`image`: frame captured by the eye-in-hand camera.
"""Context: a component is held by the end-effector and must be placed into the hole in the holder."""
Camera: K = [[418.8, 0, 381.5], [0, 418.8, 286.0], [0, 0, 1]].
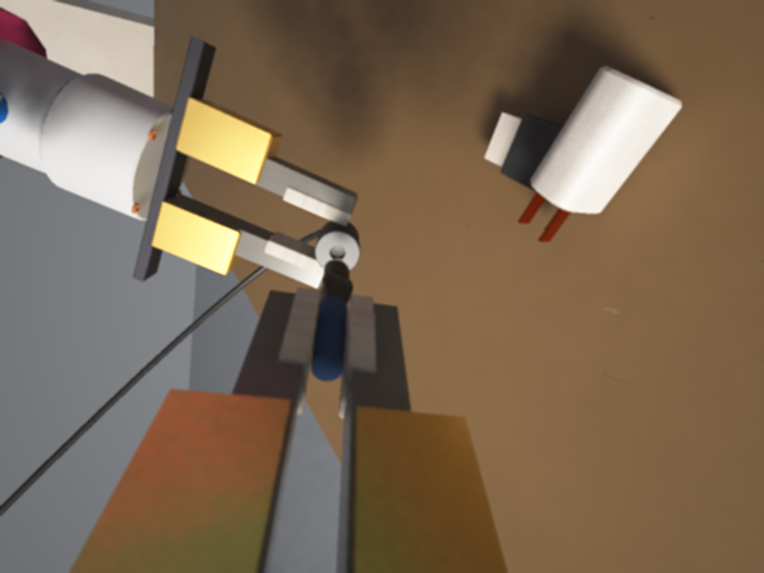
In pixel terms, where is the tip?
(337, 265)

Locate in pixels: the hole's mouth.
(337, 253)

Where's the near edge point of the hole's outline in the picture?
(338, 245)

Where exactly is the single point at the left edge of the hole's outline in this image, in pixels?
(329, 252)

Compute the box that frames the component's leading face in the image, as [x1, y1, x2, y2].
[329, 258, 345, 272]

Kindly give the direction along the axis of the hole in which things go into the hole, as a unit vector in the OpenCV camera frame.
[-0.06, -0.39, 0.92]

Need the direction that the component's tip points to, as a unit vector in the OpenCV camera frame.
[-0.06, -0.39, 0.92]

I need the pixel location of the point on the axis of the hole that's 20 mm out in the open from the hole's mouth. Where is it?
(335, 268)

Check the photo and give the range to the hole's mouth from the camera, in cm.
20.0 cm

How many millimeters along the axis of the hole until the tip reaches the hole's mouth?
20.5 mm

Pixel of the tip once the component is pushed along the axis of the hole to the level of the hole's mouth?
(339, 250)

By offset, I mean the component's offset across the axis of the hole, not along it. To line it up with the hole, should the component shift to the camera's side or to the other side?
the other side

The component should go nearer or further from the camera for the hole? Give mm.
Further, 1.5 mm.

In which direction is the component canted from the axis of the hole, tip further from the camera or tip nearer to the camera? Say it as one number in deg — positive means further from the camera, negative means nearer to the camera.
0

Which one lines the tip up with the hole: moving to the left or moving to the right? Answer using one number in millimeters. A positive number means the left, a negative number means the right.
0.6
